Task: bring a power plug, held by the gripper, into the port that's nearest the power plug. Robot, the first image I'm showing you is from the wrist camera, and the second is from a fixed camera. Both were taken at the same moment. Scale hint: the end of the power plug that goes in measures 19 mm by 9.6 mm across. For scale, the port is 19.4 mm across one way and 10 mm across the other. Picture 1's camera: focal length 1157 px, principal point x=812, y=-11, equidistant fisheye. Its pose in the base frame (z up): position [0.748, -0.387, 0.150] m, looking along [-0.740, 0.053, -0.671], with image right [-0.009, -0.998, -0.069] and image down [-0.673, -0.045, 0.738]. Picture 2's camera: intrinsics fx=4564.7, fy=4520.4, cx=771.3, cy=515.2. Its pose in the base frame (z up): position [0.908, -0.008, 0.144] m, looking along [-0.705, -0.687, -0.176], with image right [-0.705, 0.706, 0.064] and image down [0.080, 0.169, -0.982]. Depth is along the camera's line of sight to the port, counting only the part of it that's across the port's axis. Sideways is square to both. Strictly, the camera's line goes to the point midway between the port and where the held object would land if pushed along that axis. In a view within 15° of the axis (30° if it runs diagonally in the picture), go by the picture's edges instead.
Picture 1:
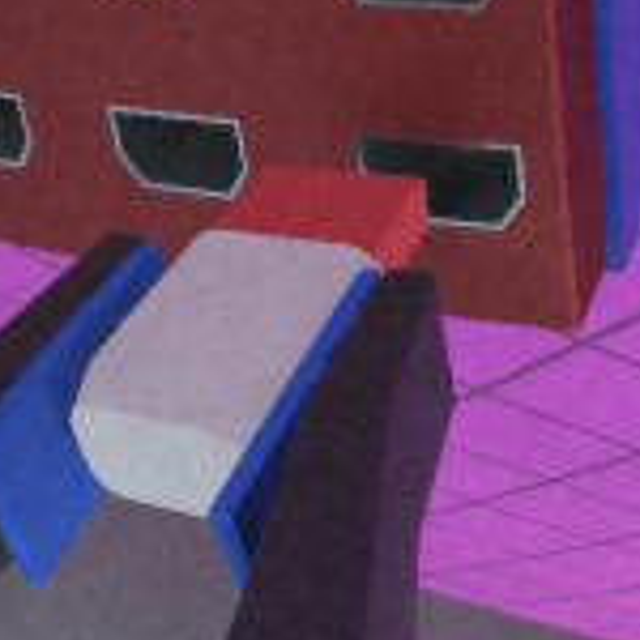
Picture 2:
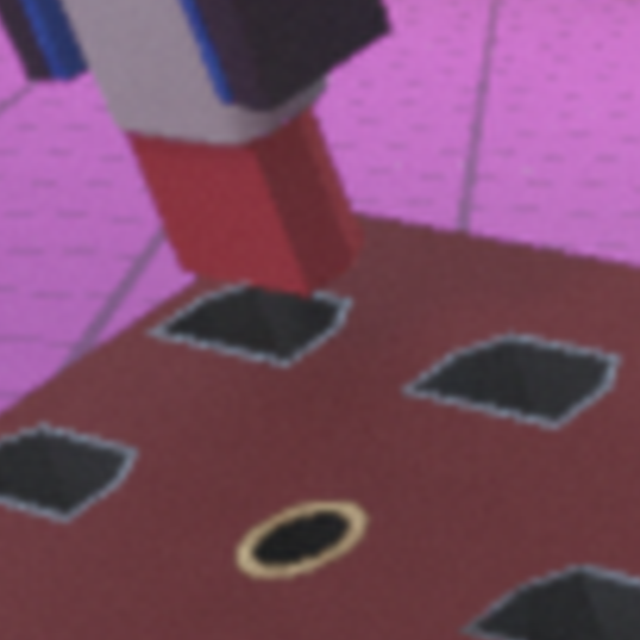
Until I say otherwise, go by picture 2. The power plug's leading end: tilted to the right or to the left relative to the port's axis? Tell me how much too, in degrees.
Right, 1°
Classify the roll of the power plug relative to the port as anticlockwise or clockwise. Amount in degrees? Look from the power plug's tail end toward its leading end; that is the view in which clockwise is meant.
0°
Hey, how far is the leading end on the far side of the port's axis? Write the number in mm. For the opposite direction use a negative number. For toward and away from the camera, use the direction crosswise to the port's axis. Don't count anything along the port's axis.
-7
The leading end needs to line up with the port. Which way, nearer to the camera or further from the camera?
Further
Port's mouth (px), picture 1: x=440, y=182
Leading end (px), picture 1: x=351, y=207
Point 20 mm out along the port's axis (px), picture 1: x=374, y=277
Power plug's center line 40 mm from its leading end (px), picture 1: x=186, y=441
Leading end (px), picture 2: x=282, y=259
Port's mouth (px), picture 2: x=260, y=319
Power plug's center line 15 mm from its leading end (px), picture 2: x=226, y=117
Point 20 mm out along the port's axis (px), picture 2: x=189, y=134
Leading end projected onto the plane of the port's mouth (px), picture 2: x=310, y=333
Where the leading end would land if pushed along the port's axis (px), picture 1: x=378, y=173
